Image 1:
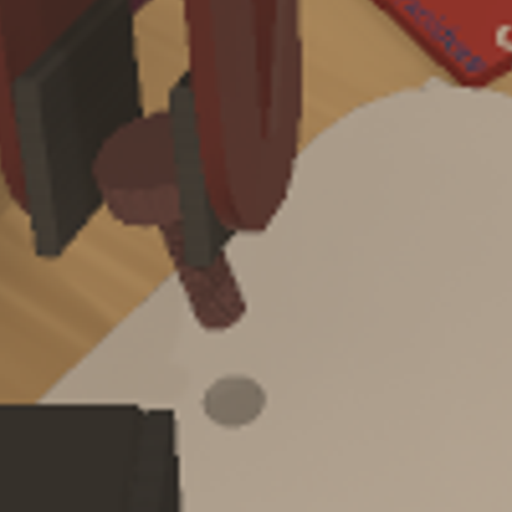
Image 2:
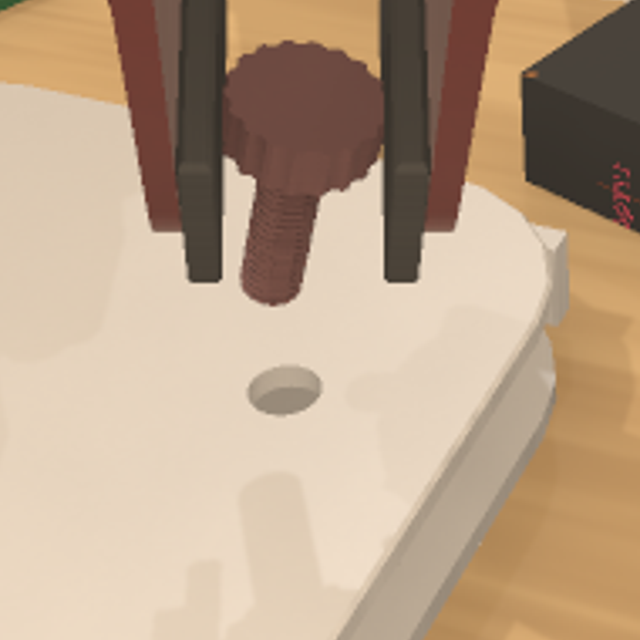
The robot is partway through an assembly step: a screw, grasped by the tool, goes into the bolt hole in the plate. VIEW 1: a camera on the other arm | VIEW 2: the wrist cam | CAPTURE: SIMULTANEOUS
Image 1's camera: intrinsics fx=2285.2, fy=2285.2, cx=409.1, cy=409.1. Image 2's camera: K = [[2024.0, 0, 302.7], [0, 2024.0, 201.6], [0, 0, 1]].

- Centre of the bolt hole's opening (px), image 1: (234, 401)
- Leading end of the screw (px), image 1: (221, 314)
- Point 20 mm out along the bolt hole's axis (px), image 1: (210, 281)
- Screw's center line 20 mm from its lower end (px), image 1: (155, 152)
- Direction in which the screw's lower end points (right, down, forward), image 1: [0.24, 0.70, 0.67]
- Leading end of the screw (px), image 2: (270, 283)
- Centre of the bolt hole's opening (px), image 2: (284, 390)
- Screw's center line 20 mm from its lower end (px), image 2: (306, 98)
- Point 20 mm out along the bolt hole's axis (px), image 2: (256, 194)
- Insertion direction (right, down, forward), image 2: [0.10, 0.81, 0.58]
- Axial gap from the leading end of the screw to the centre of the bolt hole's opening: 12 mm
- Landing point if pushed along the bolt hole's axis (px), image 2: (287, 402)
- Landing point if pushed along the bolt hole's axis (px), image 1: (235, 387)
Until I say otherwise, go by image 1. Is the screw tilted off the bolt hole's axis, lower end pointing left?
No
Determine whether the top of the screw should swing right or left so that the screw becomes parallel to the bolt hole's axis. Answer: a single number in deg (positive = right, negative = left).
9
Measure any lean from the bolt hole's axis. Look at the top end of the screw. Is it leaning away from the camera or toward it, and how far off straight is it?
Away from the camera, 15 degrees
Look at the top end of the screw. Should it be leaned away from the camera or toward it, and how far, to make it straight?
Toward the camera, 15 degrees
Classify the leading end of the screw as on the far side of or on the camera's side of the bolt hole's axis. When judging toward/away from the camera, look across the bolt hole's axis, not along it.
Far side
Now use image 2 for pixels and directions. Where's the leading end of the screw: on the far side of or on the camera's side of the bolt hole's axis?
Camera's side
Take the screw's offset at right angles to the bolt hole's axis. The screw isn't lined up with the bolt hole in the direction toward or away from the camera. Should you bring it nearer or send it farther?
Farther
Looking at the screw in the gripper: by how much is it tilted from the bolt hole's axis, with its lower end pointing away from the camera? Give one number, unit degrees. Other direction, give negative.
11
